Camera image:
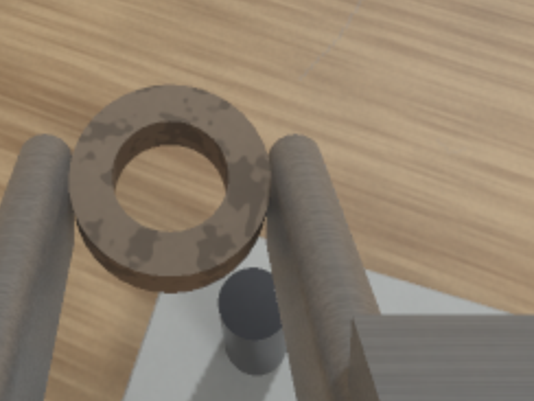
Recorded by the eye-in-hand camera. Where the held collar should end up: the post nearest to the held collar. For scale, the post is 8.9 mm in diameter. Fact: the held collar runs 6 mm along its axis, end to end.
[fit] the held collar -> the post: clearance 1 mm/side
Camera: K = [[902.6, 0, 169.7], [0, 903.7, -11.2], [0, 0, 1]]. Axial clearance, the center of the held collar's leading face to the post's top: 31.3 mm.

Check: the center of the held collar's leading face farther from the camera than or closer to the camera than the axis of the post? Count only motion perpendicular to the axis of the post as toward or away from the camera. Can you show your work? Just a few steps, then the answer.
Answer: Bottom at (170, 196), post at (253, 303)
Gap along the axis ≈ 31.3 mm
Pushed straight on, it lands at (192, 290)
Its miss has a component of 20.9 px farther from the camera
Scale that way ≈ 8.16 px/mm
Offset = 20.9 / 8.16 = 2.6 mm
So: Farther
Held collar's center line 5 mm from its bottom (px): (170, 176)
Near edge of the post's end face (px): (259, 339)
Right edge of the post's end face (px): (288, 297)
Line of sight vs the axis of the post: 15°
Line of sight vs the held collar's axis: 21°
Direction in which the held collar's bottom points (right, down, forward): [0.00, 0.56, 0.83]
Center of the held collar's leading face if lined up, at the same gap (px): (248, 210)
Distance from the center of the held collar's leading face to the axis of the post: 7.7 mm
